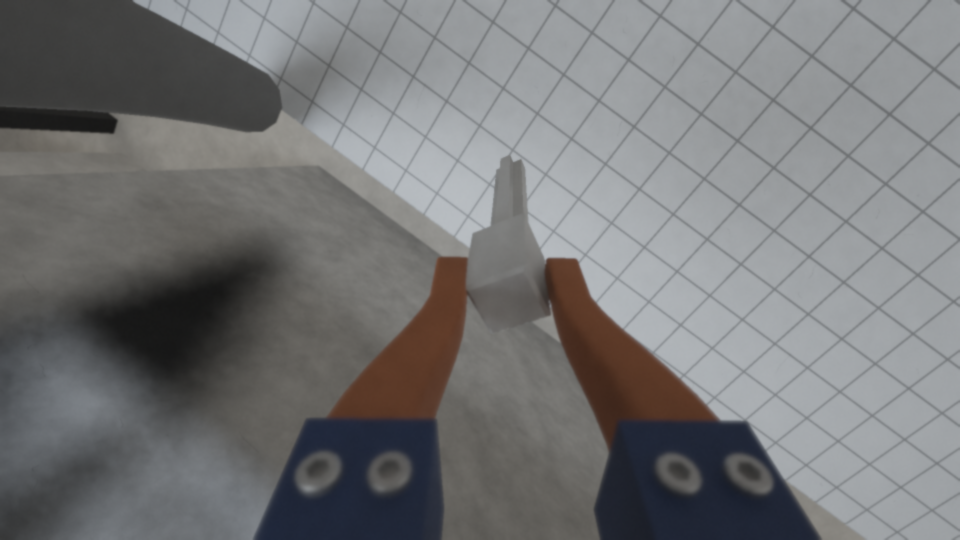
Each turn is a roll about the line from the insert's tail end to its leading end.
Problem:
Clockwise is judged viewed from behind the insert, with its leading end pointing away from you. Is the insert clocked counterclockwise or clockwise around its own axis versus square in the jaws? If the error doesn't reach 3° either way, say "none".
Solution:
Counterclockwise
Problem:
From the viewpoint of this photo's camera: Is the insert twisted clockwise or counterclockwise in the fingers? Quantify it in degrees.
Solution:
Counterclockwise, 26°
